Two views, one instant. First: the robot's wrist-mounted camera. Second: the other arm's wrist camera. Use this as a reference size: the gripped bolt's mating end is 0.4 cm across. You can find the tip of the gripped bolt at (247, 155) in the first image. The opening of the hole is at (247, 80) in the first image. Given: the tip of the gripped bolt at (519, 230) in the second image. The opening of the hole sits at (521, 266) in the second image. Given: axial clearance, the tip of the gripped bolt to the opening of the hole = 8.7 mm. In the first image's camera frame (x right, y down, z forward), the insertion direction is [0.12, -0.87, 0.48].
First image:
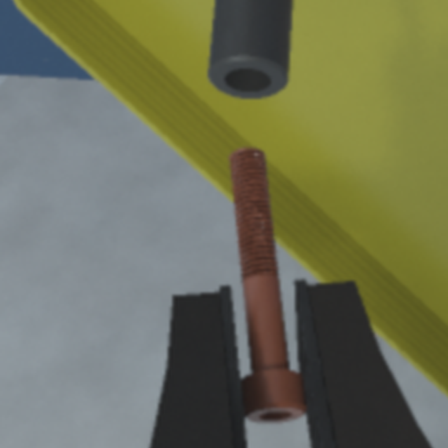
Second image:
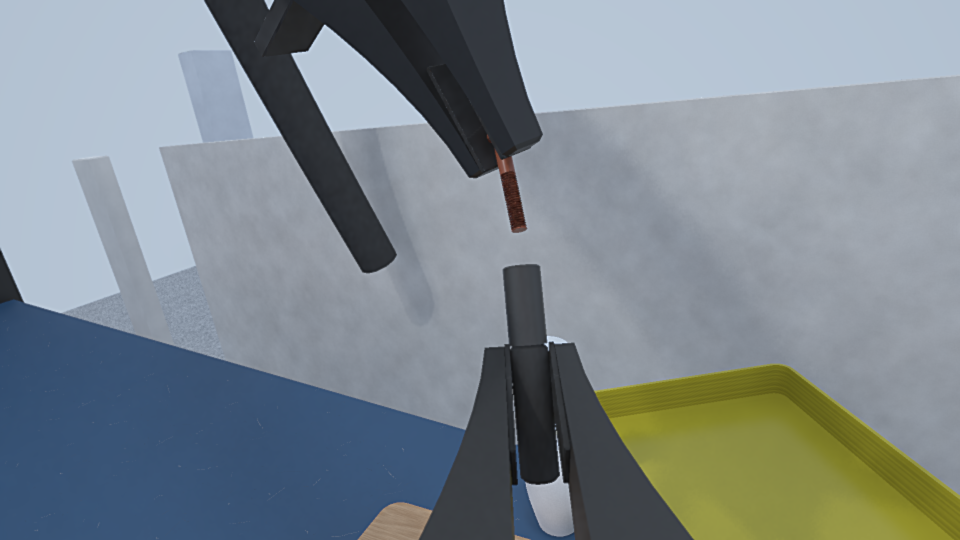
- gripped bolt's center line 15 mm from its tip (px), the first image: (261, 285)
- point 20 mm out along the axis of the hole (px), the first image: (234, 247)
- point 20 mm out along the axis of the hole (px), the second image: (513, 183)
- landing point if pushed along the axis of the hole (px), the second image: (522, 266)
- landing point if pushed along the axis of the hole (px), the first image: (252, 85)
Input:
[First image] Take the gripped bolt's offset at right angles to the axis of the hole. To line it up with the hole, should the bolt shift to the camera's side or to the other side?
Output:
the camera's side
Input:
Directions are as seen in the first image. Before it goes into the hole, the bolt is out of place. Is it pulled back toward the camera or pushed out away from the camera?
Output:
Pushed out
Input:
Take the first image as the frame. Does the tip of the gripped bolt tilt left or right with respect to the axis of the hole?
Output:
left
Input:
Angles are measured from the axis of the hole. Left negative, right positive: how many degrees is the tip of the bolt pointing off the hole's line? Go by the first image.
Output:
-9°
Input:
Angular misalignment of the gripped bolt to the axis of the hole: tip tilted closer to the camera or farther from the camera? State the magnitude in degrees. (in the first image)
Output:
0 degrees
